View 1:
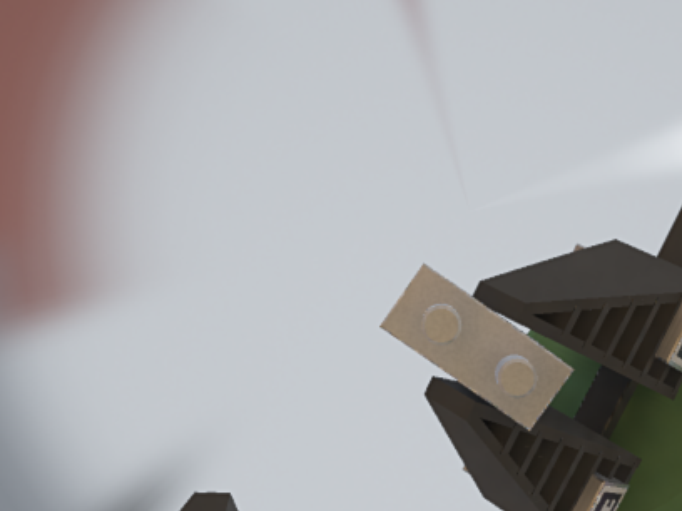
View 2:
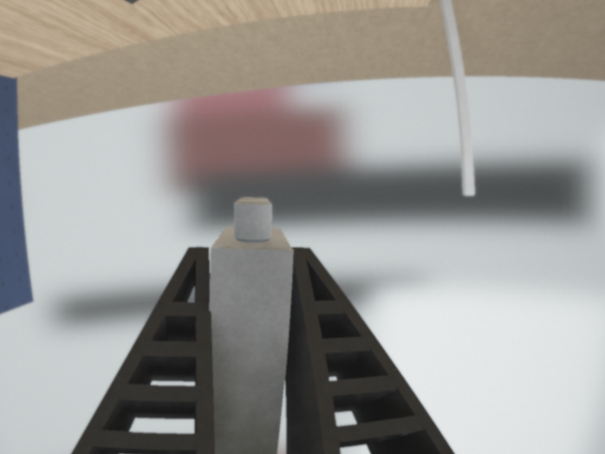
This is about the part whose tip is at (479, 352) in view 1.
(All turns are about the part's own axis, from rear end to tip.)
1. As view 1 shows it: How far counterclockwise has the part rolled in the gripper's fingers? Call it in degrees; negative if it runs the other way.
-9
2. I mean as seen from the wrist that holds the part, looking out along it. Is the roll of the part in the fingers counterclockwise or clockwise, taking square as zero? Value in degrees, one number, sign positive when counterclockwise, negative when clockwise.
9
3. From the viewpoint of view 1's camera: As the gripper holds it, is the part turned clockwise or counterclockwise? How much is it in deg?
Clockwise, 9°
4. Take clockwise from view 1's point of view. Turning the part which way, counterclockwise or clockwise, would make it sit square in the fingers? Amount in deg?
Counterclockwise, 9°
